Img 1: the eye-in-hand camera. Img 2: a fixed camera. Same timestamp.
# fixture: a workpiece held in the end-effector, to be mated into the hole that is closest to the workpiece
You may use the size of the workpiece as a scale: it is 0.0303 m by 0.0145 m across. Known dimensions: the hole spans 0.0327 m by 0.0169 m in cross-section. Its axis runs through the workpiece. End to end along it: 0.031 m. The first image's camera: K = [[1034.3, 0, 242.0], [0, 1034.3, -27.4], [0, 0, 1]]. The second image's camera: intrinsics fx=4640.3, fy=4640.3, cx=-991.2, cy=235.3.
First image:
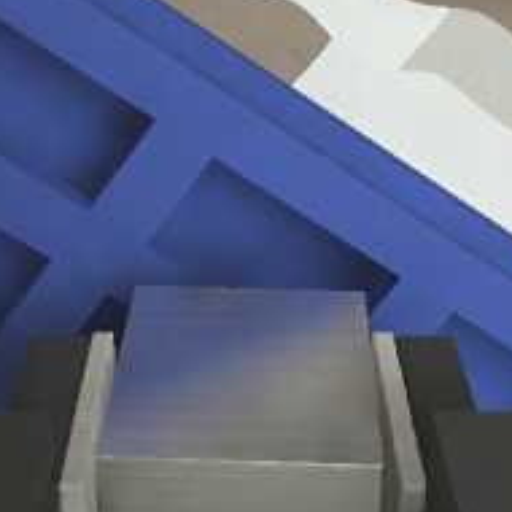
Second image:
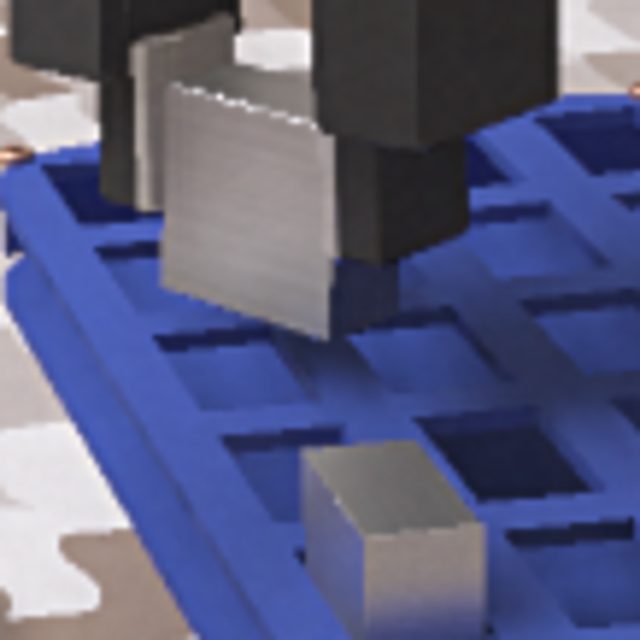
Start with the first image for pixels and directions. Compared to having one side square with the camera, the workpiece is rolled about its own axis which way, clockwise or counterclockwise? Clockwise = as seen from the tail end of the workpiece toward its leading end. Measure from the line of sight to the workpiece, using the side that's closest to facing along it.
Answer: Counterclockwise
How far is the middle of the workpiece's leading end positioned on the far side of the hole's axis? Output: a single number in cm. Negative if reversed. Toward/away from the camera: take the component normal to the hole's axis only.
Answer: 0.52
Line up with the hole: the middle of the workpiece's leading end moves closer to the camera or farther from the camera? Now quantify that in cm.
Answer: Closer, 0.52 cm
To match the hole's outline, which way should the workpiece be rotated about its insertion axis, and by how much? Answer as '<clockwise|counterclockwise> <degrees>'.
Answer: clockwise 35.4
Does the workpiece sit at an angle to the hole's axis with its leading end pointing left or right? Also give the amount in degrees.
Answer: Right, 2.7°
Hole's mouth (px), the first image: [273, 261]
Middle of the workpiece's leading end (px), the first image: [249, 333]
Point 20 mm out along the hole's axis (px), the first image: [278, 350]
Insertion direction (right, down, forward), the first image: [0.00, -0.28, 0.96]
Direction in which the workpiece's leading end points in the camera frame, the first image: [0.04, -0.30, 0.95]
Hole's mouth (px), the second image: [235, 367]
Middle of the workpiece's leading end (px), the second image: [278, 302]
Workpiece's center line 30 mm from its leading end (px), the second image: [283, 100]
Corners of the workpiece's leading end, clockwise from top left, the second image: [162, 288], [231, 264], [398, 316], [328, 342]
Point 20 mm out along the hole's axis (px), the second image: [231, 234]
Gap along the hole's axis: 0.91 cm
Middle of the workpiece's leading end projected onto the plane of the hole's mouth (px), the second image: [280, 362]
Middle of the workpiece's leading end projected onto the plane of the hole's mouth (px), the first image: [248, 294]
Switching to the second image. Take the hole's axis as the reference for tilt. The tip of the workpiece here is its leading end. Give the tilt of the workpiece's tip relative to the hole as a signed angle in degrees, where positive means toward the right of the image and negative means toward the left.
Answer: -2.9°
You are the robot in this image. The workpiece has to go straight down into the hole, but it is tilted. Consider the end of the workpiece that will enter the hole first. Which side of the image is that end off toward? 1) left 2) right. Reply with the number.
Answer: 1
